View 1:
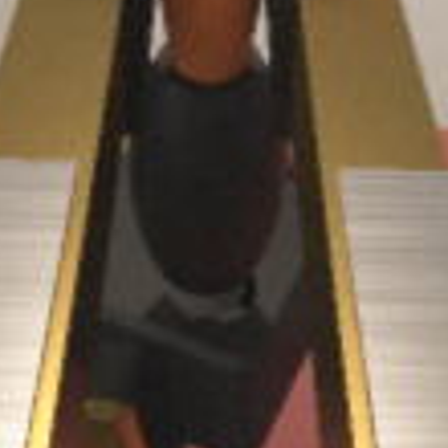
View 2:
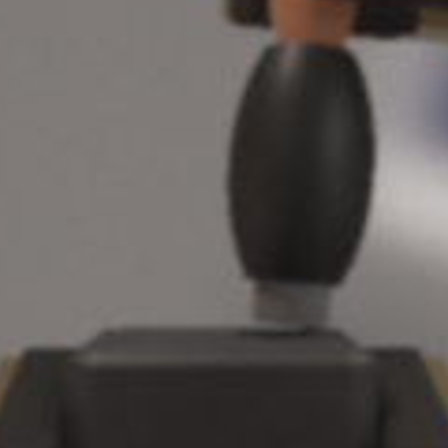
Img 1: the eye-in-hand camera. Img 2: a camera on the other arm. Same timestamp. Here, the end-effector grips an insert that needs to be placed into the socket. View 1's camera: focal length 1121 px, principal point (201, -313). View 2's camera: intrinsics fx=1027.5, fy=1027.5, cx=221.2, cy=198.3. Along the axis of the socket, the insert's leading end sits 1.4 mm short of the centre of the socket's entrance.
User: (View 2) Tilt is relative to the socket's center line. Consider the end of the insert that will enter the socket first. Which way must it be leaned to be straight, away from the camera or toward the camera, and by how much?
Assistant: Away from the camera, 2°
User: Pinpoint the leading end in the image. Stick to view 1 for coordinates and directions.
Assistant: (204, 285)
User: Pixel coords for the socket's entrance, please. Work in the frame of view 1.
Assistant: (213, 286)
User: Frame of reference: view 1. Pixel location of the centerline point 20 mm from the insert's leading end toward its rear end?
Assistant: (207, 168)
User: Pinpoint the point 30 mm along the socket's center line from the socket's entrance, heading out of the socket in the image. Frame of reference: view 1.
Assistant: (217, 96)
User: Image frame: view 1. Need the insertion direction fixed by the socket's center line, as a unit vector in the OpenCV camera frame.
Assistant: [-0.02, 0.96, 0.26]
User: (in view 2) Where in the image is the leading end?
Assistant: (290, 323)
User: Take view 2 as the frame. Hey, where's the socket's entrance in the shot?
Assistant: (278, 333)
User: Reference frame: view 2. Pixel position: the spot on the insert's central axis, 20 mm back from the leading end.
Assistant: (300, 177)
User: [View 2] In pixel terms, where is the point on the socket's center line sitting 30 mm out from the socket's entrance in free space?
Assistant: (277, 113)
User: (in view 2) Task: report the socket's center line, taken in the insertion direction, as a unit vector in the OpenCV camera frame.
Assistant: [0.00, 1.00, -0.04]
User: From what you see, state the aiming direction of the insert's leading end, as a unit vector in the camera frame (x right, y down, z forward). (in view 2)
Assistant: [-0.08, 0.99, -0.08]
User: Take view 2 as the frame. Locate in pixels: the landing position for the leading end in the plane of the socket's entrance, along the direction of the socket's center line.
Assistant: (290, 333)
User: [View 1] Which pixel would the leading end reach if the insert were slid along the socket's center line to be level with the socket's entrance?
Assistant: (204, 293)
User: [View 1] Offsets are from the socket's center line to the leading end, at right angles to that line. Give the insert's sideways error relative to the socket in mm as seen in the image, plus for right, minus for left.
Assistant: -1.2 mm
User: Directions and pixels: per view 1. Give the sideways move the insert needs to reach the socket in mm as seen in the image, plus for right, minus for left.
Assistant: +1.2 mm
